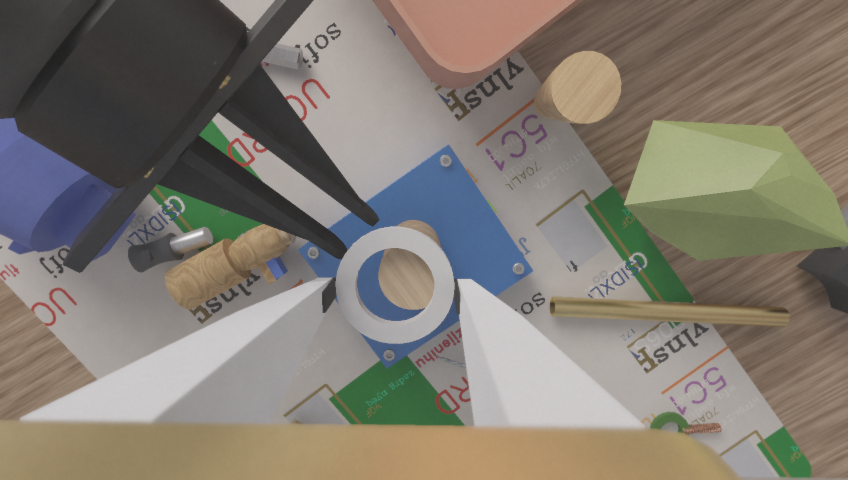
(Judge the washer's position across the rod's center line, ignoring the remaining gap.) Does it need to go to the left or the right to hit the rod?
right
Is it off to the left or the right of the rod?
left
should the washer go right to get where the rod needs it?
yes
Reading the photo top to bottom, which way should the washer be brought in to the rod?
Toward the top
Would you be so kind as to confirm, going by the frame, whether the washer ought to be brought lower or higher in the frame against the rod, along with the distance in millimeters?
Higher, 2.7 mm
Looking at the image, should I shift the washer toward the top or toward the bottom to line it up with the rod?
Shift it toward the top of the image.
